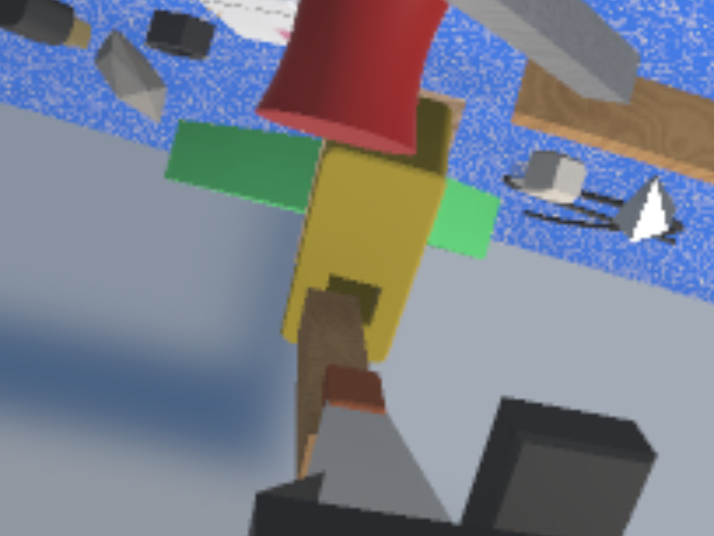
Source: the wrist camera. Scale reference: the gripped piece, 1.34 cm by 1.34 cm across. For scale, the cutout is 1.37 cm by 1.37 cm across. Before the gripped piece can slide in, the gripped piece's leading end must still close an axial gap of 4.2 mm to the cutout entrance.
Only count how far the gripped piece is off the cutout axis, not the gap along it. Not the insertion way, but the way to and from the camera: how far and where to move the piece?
2.9 mm closer to the camera
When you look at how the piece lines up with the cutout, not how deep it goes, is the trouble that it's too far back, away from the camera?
Yes
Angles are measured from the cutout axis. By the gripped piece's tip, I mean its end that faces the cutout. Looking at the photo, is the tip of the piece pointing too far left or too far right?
It's pointing too far left.
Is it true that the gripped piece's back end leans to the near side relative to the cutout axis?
Yes
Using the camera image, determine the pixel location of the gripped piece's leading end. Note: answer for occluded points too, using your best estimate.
[327, 315]
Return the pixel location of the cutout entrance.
[349, 301]
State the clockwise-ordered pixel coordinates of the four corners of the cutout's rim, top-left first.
[329, 275], [380, 288], [368, 326], [319, 313]
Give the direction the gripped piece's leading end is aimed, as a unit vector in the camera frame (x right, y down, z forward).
[-0.08, -0.44, 0.89]
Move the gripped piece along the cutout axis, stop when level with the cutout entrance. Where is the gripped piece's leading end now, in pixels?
[329, 305]
